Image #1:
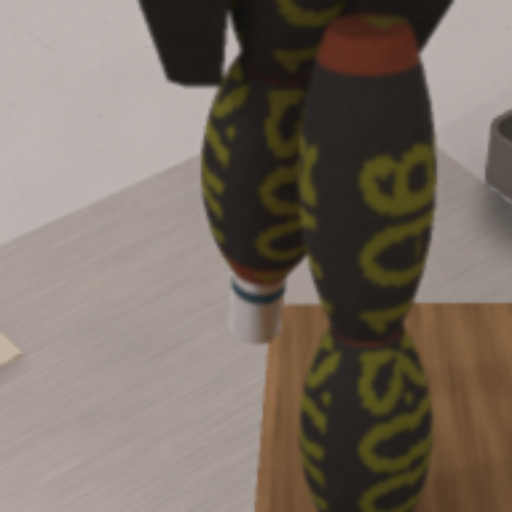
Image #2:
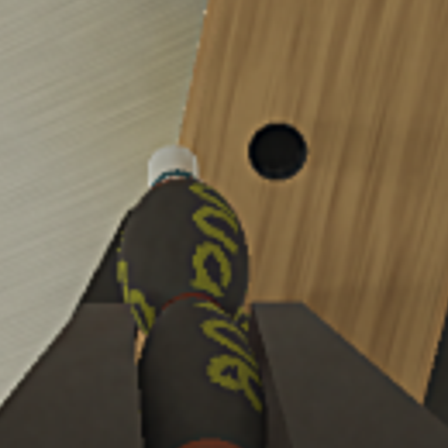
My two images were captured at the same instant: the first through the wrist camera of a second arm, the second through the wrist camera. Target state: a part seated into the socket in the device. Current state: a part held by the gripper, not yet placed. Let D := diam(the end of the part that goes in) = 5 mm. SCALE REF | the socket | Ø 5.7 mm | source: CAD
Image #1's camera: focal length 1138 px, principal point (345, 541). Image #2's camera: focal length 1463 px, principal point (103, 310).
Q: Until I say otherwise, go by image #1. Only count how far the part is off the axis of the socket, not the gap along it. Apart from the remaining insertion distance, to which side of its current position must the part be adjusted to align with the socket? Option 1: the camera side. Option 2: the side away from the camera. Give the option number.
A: 2

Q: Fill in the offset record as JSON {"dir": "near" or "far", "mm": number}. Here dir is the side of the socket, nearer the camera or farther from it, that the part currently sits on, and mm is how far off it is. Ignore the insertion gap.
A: {"dir": "near", "mm": 2.3}

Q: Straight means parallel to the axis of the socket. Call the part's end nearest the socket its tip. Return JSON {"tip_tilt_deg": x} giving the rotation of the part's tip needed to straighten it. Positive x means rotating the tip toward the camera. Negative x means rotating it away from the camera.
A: {"tip_tilt_deg": 17}

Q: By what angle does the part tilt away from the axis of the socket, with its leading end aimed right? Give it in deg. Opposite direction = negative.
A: -7

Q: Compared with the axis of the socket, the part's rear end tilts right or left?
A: Right
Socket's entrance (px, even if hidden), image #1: (360, 394)
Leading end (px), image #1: (254, 326)
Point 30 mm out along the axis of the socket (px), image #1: (361, 105)
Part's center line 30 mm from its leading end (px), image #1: (279, 52)
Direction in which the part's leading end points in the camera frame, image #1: [-0.13, 0.53, 0.84]
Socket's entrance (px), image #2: (277, 151)
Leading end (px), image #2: (173, 167)
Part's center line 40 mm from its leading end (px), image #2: (198, 399)
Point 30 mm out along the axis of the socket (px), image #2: (294, 193)
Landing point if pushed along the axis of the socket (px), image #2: (175, 156)
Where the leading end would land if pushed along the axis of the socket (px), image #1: (260, 409)
